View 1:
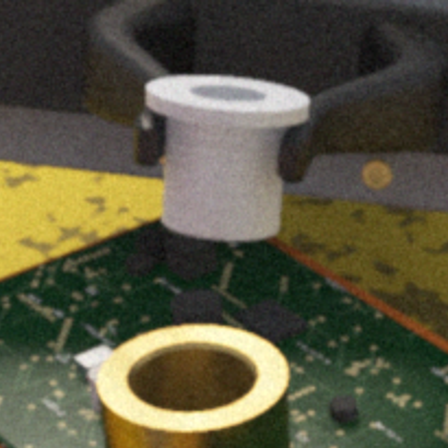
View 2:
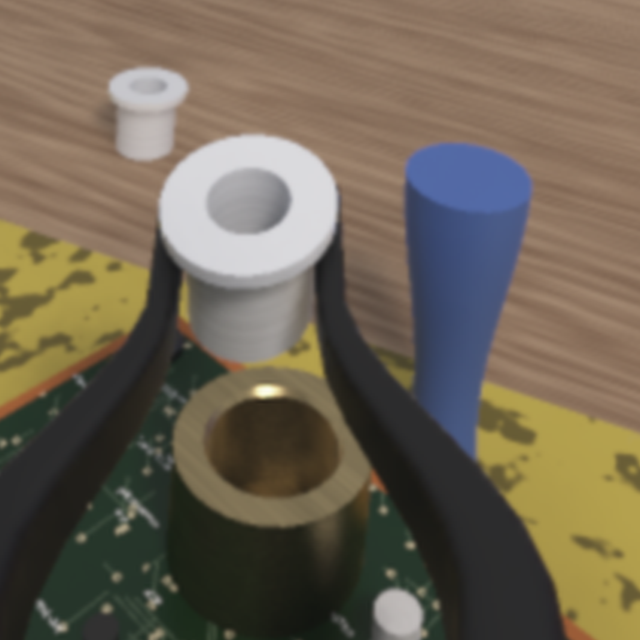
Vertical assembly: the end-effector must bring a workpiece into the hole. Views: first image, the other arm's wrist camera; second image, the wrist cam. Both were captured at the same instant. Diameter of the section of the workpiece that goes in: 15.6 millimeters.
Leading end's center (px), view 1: [220, 224]
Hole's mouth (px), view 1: [192, 376]
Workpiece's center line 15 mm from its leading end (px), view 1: [227, 110]
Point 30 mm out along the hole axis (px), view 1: [178, 180]
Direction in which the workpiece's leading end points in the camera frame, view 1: [-0.10, 0.89, 0.44]
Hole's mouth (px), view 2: [274, 438]
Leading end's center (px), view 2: [250, 305]
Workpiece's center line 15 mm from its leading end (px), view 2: [249, 214]
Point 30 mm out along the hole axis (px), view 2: [291, 226]
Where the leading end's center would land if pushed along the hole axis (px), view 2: [238, 462]
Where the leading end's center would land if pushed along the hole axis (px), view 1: [228, 362]

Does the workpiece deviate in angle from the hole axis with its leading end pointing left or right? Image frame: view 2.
Right

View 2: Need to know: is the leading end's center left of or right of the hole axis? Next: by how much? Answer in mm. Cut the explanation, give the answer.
Left, 4.3 mm

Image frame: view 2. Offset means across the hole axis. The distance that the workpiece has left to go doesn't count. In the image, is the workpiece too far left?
Yes

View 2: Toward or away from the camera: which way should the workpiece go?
Away from the camera

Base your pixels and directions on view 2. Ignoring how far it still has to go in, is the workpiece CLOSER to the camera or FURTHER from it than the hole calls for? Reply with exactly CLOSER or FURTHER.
CLOSER

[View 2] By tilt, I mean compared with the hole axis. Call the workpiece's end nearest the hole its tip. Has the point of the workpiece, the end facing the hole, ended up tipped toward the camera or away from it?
Away from it

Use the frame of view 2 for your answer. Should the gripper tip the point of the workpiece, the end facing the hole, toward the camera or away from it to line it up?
Toward the camera

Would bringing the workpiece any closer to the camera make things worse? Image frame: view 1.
No

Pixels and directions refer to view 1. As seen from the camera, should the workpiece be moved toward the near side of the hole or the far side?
near
